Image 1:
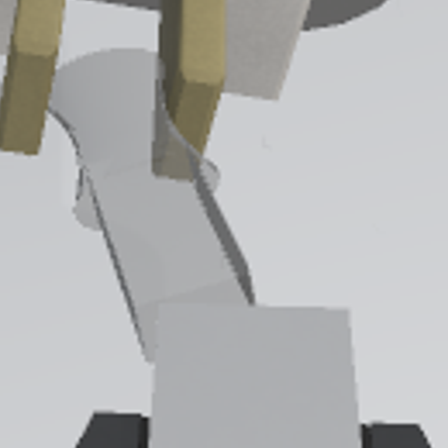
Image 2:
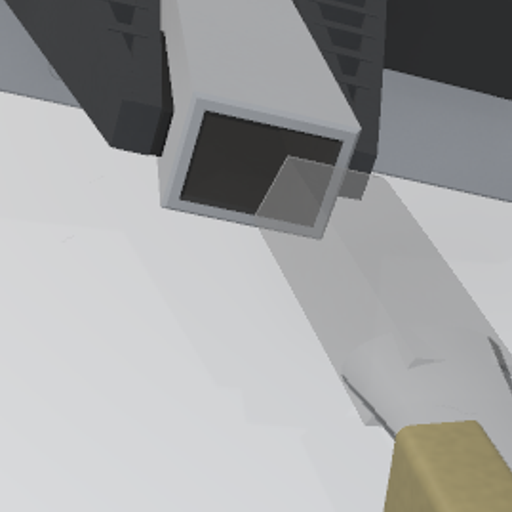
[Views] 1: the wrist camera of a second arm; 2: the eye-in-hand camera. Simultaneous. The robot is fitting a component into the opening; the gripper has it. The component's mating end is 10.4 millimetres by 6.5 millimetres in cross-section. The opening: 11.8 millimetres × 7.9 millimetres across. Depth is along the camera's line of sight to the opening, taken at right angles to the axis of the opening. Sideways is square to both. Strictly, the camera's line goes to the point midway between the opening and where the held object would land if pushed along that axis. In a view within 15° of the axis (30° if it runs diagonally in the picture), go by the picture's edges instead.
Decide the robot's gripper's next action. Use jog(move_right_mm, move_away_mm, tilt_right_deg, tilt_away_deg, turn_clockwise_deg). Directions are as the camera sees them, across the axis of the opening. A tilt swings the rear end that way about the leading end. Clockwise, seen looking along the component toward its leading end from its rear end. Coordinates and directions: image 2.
jog(-4.0, -2.2, -10, -15, -8)

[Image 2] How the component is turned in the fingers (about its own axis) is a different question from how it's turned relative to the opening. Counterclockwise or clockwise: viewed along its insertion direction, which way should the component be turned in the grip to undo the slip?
It should be turned counterclockwise in the grip.
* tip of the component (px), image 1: x=199, y=319
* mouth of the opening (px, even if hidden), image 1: x=253, y=354
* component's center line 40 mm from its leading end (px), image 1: x=109, y=101
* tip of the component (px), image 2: x=318, y=195
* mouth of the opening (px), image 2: x=261, y=170
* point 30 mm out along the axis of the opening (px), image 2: x=318, y=385
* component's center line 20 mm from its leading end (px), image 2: x=424, y=362
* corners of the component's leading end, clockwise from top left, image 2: x=287, y=155, x=379, y=176, x=346, y=232, x=254, y=215
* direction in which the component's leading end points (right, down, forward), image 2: [-0.20, -0.54, 0.81]
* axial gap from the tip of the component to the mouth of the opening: 0.0035 m
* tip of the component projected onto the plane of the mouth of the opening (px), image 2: x=311, y=177
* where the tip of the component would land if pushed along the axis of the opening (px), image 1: x=198, y=349

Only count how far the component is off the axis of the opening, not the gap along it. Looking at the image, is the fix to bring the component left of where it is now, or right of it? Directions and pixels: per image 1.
The fix is to bring it right.

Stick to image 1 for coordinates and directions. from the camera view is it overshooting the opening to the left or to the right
to the left
